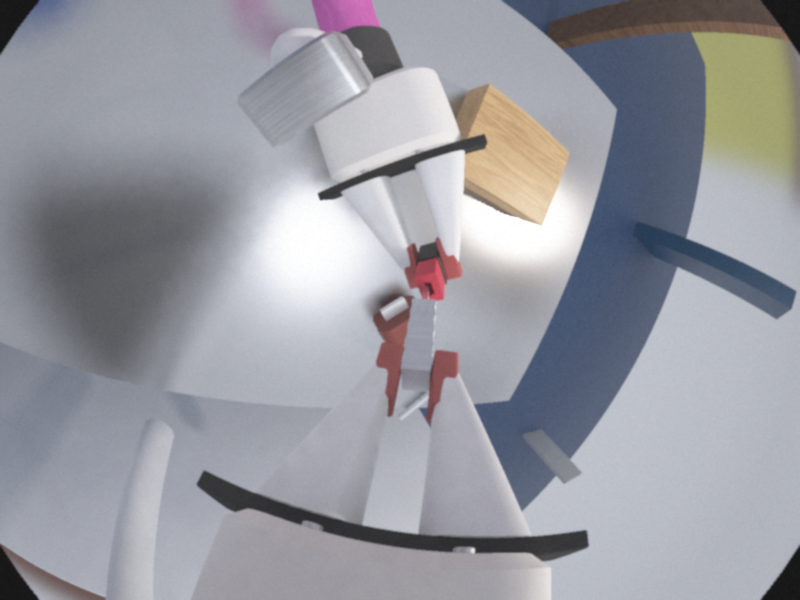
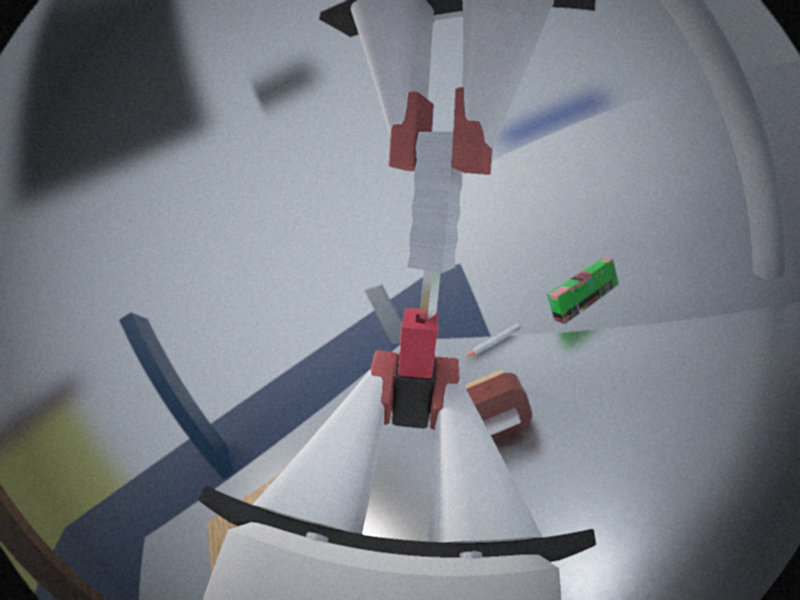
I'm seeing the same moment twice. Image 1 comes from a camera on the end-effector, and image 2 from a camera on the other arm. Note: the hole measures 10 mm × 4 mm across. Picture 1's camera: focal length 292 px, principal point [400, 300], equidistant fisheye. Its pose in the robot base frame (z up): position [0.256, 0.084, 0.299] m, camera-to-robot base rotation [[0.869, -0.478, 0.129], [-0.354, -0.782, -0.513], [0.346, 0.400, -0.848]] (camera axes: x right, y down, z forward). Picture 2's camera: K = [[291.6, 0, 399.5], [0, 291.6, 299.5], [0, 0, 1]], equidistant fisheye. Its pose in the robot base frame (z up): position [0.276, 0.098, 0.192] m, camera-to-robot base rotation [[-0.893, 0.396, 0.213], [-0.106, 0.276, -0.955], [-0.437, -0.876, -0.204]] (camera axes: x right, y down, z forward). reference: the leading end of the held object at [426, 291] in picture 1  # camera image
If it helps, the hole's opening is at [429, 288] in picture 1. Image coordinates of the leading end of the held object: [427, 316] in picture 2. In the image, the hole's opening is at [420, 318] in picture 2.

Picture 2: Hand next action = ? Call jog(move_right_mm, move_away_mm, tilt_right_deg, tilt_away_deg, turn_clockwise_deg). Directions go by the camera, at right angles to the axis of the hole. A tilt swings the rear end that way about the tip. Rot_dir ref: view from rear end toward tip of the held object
jog(-2.4, -0.8, 0, -3, -20)
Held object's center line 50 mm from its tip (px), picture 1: [418, 355]
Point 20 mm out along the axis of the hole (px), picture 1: [427, 308]
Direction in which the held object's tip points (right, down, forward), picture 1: [0.13, -0.59, 0.80]
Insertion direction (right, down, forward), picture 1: [0.15, -0.54, 0.83]
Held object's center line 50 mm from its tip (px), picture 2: [439, 177]
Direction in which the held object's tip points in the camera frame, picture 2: [-0.07, 0.96, 0.28]
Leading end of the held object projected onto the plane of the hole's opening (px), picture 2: [427, 318]
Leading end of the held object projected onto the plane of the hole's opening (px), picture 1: [426, 290]
